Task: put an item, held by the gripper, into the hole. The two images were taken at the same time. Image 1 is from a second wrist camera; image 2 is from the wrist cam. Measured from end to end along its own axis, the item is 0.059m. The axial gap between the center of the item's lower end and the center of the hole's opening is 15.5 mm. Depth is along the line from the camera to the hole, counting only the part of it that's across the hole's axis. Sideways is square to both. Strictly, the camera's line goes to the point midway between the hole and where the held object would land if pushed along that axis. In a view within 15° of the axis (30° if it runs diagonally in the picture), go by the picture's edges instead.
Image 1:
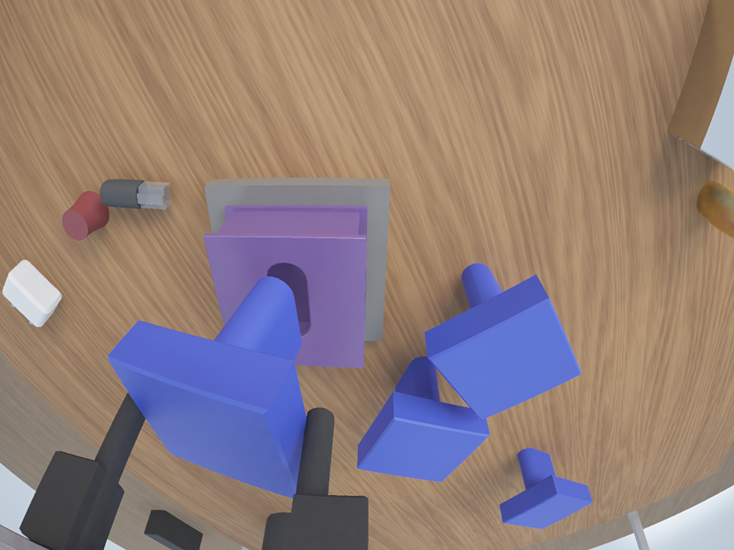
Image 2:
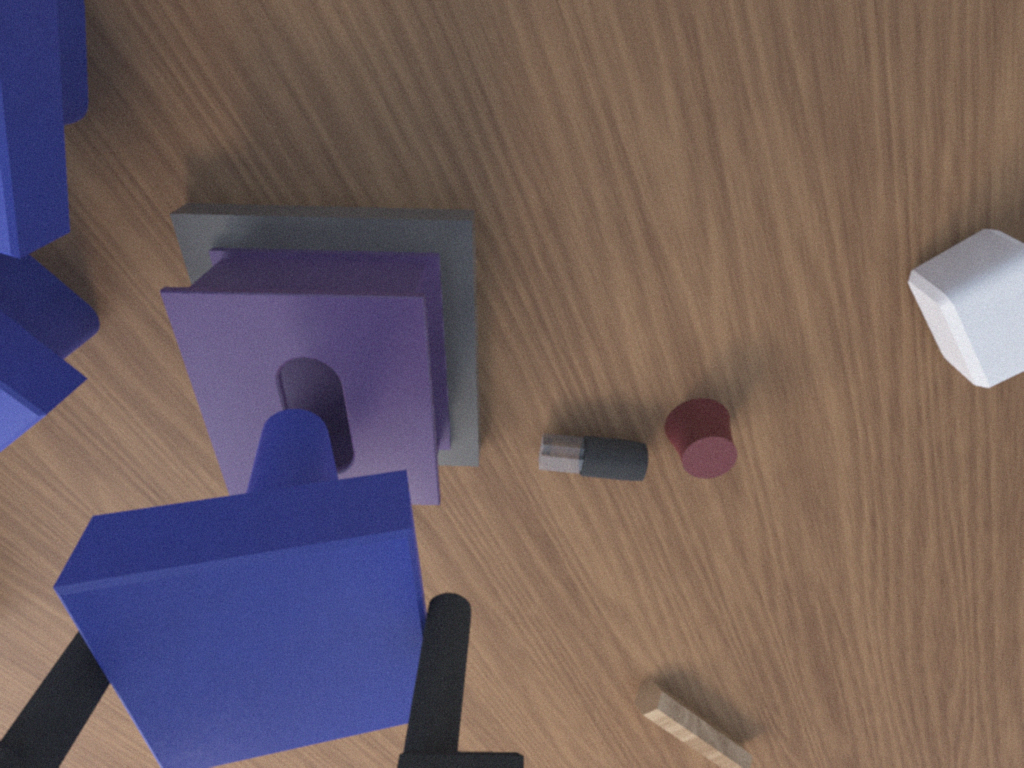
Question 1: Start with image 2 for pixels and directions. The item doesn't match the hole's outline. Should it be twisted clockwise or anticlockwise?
clockwise
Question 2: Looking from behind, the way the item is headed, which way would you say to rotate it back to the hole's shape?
Clockwise.
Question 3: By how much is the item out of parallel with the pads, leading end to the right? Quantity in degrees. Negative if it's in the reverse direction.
-13.8
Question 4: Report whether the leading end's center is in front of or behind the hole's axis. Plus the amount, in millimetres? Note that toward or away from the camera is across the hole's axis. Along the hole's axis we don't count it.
4 mm behind
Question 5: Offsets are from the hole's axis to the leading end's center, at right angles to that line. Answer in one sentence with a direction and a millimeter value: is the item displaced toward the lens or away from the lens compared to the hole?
It is displaced 4 mm away from the lens.
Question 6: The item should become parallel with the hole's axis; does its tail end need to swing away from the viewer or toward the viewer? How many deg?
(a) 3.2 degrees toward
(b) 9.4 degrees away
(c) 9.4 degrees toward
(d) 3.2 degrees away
b
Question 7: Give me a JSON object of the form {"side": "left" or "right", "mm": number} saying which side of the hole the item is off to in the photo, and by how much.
{"side": "right", "mm": 3}
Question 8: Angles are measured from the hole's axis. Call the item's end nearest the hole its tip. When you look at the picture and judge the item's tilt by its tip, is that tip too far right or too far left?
The tip is too far left.
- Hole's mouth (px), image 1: (288, 303)
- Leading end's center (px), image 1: (279, 316)
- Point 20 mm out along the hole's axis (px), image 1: (279, 334)
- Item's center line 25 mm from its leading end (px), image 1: (251, 362)
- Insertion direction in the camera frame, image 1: [0.02, -0.55, 0.83]
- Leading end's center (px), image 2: (304, 470)
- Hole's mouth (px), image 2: (317, 419)
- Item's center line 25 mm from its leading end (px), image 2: (295, 537)
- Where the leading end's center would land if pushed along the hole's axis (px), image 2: (321, 434)
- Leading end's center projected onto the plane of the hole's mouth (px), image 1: (286, 293)
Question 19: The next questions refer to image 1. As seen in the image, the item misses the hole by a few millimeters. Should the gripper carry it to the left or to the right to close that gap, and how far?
To the right, 2 mm
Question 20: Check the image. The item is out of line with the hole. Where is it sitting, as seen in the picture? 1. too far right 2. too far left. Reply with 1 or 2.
2
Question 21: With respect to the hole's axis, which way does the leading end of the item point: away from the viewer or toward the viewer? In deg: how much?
7.4 degrees toward
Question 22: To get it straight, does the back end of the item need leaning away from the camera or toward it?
Toward the camera
